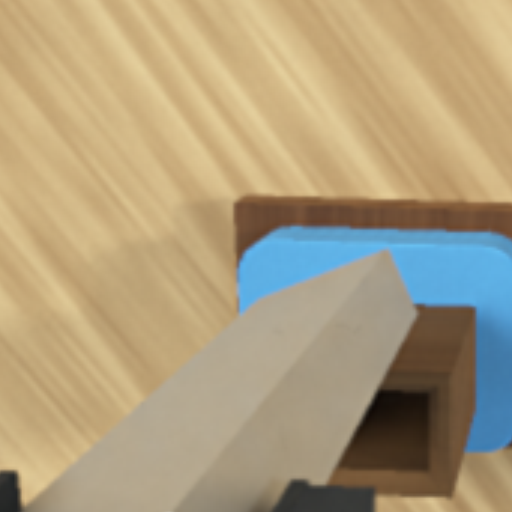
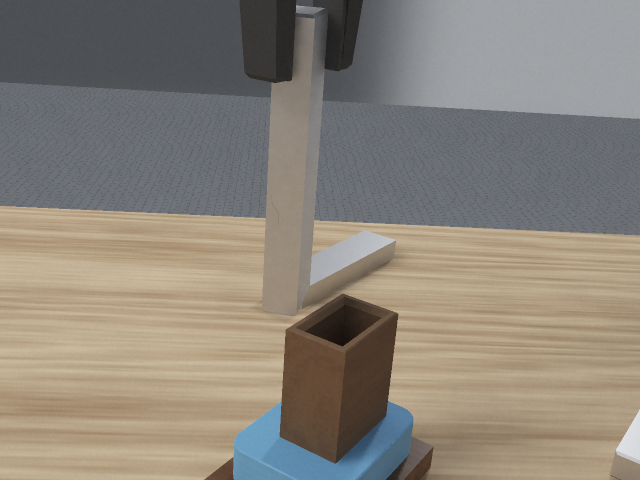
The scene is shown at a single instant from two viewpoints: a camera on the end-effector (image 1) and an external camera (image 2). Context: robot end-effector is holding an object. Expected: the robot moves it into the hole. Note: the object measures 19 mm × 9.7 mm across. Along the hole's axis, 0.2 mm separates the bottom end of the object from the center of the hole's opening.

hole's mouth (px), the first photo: (350, 433)
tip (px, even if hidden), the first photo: (339, 304)
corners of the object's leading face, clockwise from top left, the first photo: (267, 300), (386, 253), (411, 308), (293, 353)
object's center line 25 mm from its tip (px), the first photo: (291, 362)
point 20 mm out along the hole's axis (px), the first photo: (317, 496)
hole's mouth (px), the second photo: (343, 320)
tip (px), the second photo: (286, 300)
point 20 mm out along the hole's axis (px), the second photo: (349, 253)
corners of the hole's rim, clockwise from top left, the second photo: (303, 327), (345, 299), (382, 313), (341, 342)
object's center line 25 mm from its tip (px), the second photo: (291, 218)
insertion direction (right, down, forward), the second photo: [-0.07, 0.92, 0.38]
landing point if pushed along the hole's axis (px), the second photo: (286, 300)
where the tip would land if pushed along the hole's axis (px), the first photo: (339, 304)

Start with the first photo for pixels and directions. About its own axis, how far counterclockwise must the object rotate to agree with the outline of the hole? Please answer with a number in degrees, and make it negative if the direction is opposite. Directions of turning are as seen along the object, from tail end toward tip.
-23

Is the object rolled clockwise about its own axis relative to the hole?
no

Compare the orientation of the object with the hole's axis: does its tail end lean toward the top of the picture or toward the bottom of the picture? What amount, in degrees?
0°

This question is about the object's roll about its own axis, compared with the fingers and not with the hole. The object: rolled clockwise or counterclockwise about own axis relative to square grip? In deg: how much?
23° counterclockwise

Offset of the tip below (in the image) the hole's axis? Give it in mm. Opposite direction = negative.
-18.7

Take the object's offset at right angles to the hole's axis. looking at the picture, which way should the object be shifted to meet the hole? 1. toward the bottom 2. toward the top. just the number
1
